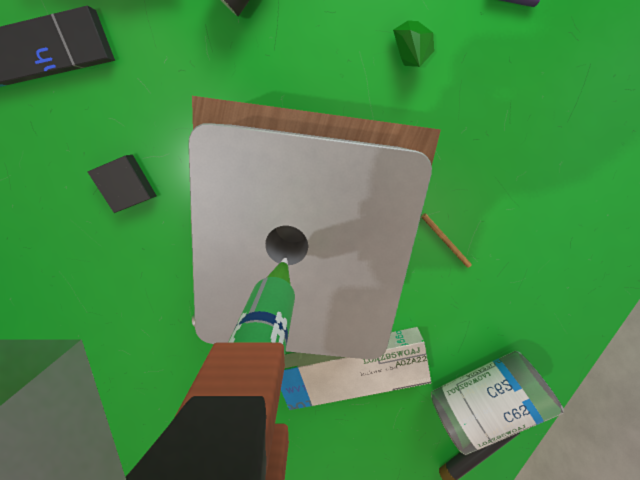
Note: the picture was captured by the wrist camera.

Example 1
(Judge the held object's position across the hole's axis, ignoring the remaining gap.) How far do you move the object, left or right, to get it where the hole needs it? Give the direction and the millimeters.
1 mm left
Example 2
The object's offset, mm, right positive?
1 mm
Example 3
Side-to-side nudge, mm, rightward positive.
-1 mm
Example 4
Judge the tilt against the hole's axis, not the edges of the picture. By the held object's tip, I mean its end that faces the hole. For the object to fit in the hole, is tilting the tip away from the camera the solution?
No
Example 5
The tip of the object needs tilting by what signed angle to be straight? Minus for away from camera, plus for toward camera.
+1.9°
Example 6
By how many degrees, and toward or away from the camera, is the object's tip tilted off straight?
1.9 degrees, away from the camera.
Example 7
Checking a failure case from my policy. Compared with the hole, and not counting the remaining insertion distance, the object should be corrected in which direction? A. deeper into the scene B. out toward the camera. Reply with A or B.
B
